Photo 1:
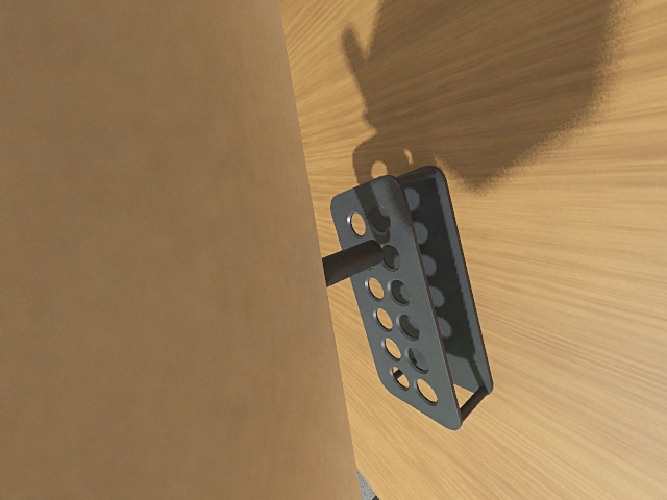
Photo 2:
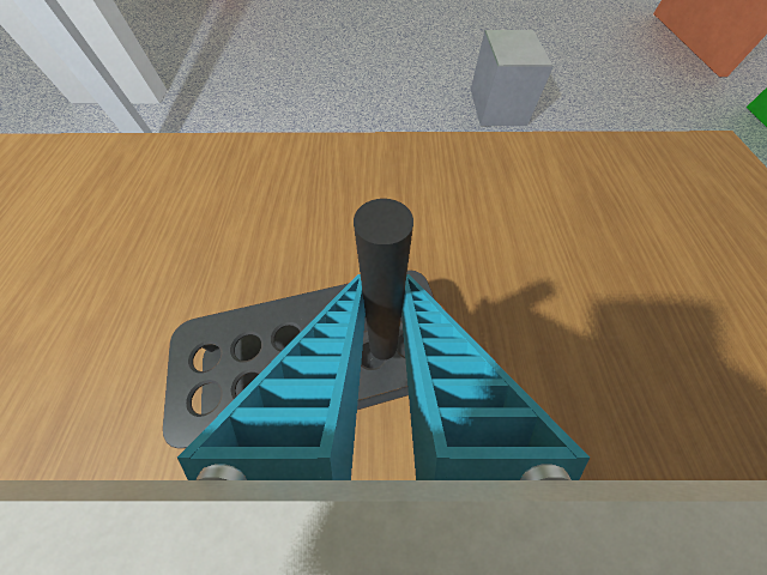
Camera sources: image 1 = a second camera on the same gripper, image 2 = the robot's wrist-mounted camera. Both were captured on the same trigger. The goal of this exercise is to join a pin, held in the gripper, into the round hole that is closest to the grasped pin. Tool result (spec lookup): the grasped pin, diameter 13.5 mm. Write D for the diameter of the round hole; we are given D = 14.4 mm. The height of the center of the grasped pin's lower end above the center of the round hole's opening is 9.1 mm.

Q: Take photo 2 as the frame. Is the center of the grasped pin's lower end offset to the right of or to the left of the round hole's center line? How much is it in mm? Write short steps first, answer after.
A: Leading end at (383, 346), round hole at (371, 353)
Gap along the axis ≈ 9.1 mm
Pushed straight in, it lands at (383, 351)
Its miss has a component of 11.6 px to the right
Scale that way ≈ 1.92 px/mm
Offset = 11.6 / 1.92 = 6.0 mm
Final answer: 6.0 mm right
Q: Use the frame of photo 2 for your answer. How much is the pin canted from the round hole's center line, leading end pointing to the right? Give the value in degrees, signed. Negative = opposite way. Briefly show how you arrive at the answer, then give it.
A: Leading end at (383, 346)
50 mm back along its center line: (383, 302)
If it were straight, that would be at (383, 302)
The difference has a component of 0.0 px to the right
At about 2.88 px/mm, that's 0.0 / 2.88 = 0.0 mm
Its tail end leans asin(0.0 / 50) = 0° that way
Final answer: 0
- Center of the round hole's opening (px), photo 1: (388, 257)
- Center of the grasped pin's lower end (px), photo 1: (374, 251)
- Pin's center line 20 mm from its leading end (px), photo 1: (344, 264)
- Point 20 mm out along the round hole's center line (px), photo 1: (361, 269)
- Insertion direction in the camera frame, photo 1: [0.81, -0.30, 0.50]
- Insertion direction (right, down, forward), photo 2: [0.00, 0.48, 0.88]
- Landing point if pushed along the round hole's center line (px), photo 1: (386, 246)
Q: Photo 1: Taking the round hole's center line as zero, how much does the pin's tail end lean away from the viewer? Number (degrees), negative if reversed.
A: 0
